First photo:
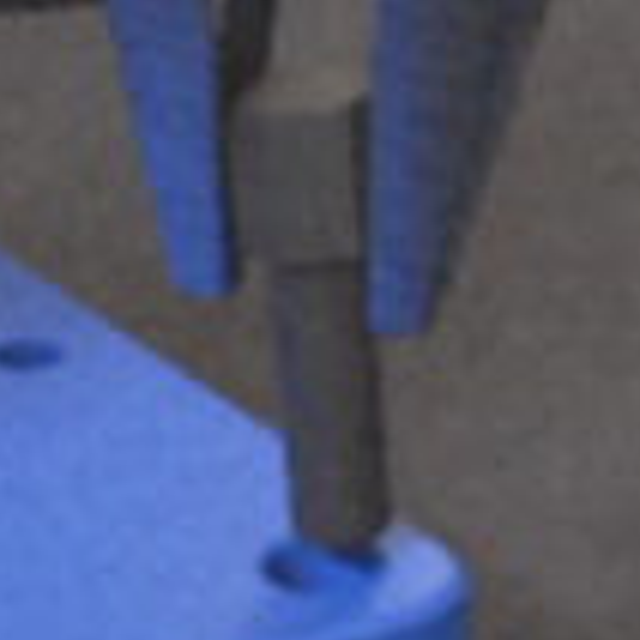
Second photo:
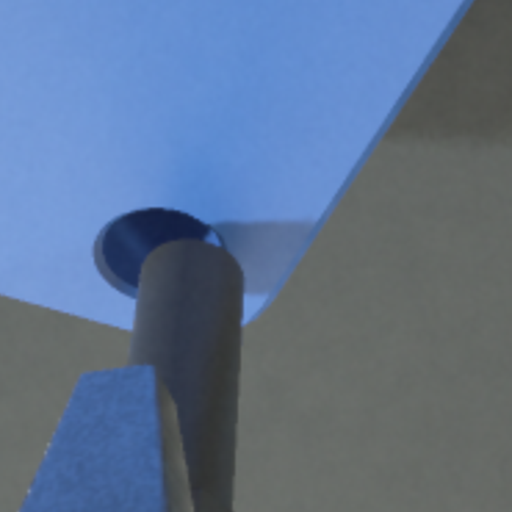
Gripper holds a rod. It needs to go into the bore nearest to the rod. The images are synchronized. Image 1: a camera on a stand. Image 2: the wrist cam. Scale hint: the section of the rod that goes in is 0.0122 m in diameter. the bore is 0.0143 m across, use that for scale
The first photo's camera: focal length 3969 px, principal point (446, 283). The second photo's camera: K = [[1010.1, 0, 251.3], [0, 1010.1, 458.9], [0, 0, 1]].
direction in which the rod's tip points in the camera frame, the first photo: [0.07, 0.93, 0.36]

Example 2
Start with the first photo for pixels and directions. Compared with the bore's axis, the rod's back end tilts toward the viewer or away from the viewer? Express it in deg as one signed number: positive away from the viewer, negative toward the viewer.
2

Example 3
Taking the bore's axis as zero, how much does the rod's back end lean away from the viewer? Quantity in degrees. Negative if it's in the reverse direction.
2
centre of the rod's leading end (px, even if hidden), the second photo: (193, 275)
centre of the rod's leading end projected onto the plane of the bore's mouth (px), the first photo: (341, 551)
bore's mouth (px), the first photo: (323, 563)
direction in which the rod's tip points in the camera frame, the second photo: [0.03, -0.78, 0.62]
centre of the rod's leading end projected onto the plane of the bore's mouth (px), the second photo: (194, 259)

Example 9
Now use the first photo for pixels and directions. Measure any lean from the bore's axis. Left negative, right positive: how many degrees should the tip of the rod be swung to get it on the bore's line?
-5°

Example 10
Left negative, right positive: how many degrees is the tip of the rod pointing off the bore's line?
5°
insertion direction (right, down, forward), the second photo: [0.01, -0.84, 0.55]

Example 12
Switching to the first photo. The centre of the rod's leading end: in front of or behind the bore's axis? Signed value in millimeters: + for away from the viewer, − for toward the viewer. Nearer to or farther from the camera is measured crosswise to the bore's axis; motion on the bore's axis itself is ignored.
3

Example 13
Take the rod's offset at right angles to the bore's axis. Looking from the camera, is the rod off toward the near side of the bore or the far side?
Far side
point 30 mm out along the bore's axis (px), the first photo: (325, 332)
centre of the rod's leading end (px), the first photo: (341, 532)
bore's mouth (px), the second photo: (161, 258)
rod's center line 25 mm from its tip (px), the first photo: (324, 338)

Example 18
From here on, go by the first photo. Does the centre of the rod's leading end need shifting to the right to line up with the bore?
no

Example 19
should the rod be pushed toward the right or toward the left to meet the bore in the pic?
toward the left
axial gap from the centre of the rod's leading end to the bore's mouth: 3 mm
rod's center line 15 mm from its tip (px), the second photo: (183, 368)
